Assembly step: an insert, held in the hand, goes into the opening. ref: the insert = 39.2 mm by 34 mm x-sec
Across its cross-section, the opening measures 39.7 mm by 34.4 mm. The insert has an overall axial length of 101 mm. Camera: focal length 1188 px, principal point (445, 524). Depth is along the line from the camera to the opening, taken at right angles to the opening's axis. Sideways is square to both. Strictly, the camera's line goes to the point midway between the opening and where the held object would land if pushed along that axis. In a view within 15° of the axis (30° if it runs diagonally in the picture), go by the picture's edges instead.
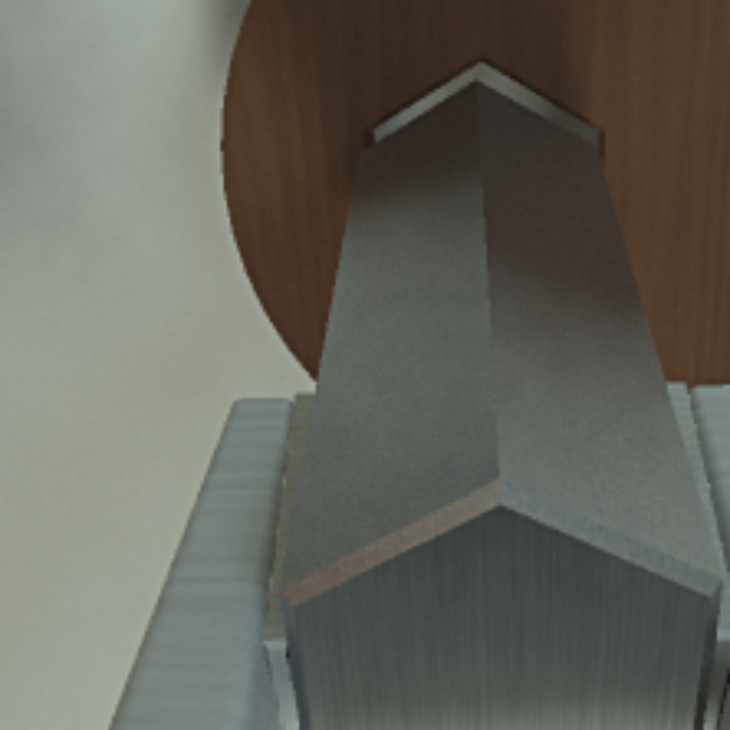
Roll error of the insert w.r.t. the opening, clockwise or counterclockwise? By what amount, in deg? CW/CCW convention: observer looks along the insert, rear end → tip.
clockwise, 1°
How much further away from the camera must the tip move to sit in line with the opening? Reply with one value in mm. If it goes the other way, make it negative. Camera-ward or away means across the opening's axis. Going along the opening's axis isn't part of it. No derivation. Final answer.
-0.1
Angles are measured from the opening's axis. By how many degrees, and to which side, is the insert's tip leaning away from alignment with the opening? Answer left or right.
9 degrees, left
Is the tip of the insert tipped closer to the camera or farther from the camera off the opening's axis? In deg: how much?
closer, 1°
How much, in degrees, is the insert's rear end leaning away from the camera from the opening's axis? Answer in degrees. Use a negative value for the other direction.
1
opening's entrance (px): (483, 199)
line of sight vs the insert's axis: 22°
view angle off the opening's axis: 18°
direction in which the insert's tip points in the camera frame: [0.00, -0.59, 0.81]
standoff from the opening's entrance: 6.2 mm
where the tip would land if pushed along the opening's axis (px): (483, 199)
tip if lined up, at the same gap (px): (478, 211)
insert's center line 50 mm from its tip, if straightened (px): (421, 347)
